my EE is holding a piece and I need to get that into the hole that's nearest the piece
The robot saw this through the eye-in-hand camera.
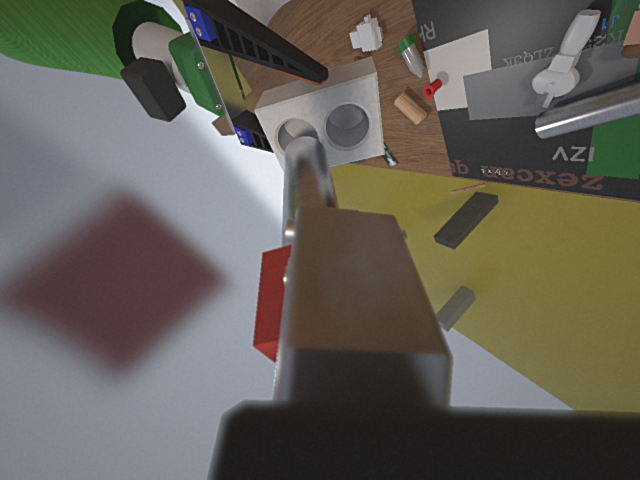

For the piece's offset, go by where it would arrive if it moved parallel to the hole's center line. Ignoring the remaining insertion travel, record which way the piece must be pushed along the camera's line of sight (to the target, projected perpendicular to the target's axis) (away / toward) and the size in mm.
Toward, 2 mm
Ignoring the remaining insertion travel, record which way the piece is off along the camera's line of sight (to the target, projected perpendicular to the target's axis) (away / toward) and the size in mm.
Away, 2 mm
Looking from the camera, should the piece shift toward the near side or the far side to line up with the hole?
Near side
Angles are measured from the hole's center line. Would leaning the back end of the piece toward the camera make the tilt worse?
Yes
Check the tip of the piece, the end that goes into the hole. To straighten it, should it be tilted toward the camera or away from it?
Toward the camera
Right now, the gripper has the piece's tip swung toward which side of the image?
Left
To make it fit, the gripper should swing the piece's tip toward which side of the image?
Right
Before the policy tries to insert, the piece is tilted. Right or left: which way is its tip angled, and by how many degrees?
Left, 6.4 degrees
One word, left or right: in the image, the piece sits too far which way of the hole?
right
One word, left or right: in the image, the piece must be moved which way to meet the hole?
left
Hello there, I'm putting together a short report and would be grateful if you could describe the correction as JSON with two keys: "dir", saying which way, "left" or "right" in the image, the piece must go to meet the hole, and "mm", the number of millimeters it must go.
{"dir": "left", "mm": 7}
